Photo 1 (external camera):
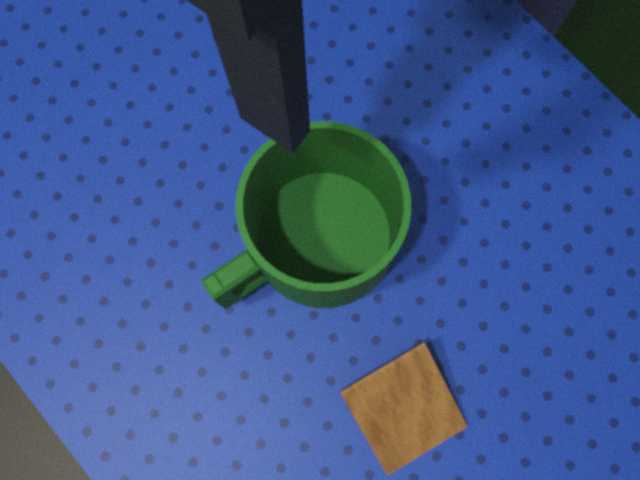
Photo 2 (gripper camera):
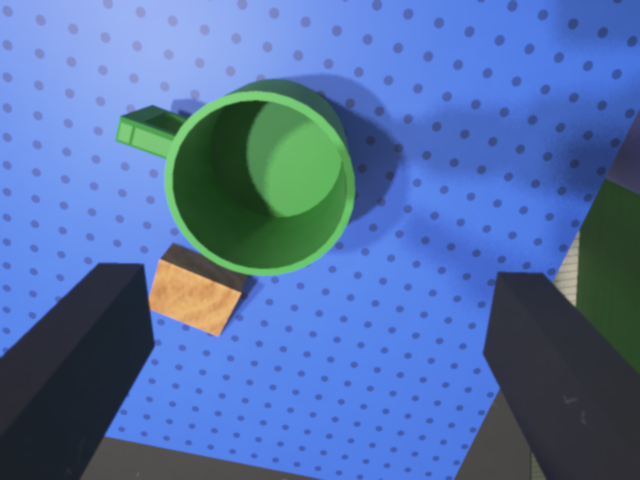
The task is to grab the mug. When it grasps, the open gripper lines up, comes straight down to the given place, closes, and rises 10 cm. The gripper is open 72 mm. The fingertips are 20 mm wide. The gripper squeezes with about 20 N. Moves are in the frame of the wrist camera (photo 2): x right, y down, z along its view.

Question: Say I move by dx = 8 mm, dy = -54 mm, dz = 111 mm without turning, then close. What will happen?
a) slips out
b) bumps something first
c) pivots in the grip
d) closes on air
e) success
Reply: e

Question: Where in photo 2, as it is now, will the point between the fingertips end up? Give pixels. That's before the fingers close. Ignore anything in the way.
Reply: (337, 152)

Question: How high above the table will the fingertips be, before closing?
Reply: 69 mm

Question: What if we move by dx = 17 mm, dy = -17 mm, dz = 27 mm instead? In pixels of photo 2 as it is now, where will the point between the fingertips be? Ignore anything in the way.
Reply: (382, 231)

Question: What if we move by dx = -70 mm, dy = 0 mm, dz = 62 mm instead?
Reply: (114, 283)

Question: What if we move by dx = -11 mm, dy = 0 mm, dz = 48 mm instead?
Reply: (283, 287)

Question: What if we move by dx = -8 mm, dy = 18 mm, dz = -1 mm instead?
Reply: (279, 394)
